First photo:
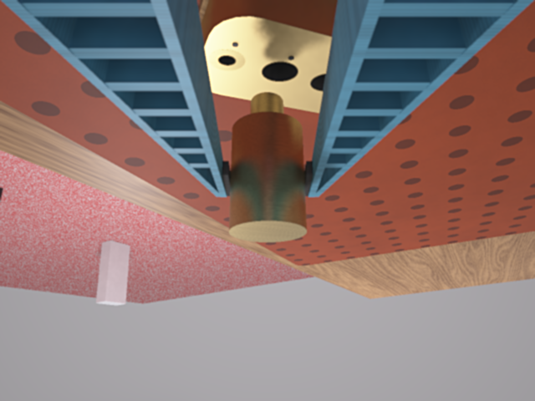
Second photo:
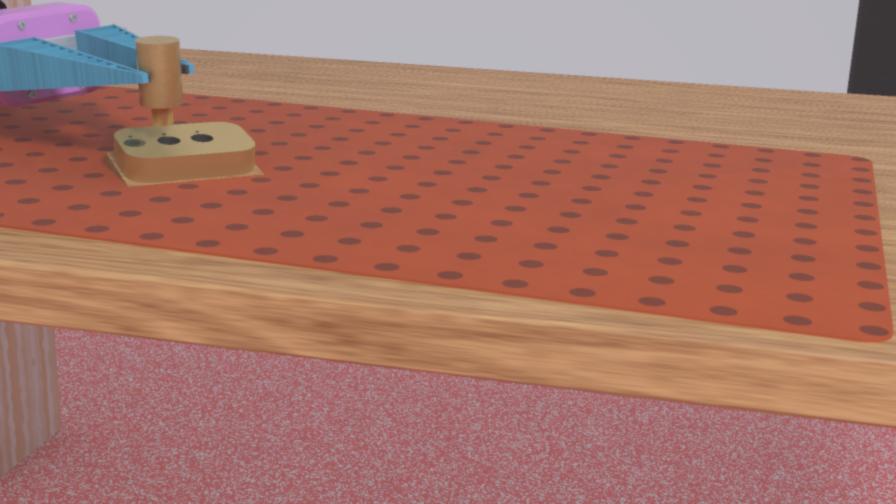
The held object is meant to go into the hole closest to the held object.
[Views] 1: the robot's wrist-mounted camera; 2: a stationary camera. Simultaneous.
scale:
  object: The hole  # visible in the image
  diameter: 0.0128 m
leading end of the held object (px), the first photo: (267, 101)
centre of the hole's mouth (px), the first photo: (279, 72)
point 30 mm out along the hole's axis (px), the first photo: (280, 154)
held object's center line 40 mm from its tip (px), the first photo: (267, 213)
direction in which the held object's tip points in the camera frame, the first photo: [-0.01, -0.94, 0.35]
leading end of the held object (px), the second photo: (162, 123)
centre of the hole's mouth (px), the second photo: (168, 140)
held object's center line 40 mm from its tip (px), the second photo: (158, 51)
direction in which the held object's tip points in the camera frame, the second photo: [-0.02, 0.93, 0.36]
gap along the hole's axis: 11 mm
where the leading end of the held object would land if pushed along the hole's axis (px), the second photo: (162, 142)
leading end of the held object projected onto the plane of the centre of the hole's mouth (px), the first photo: (267, 72)

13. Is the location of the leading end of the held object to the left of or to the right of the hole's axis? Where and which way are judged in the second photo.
left

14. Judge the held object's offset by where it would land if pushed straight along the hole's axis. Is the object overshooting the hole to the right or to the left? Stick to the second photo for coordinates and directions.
left

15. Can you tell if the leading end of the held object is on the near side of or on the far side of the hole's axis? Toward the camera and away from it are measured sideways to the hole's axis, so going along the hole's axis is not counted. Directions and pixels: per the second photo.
near side

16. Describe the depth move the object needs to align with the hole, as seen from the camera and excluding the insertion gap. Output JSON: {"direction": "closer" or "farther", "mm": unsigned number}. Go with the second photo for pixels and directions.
{"direction": "farther", "mm": 3}

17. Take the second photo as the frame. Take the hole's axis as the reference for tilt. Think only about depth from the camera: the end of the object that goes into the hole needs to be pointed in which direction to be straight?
Away from the camera

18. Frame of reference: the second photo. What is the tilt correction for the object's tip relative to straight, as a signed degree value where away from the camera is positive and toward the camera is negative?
+5.8°

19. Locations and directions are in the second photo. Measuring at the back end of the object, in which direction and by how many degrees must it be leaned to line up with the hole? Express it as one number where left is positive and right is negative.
-4.0°

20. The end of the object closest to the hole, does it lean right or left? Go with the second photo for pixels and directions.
It leans right.

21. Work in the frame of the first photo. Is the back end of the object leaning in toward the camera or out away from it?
toward

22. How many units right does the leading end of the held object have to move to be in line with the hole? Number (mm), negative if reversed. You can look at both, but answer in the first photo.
4

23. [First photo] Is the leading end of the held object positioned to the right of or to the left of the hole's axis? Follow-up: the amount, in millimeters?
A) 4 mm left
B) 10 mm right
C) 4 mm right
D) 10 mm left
A
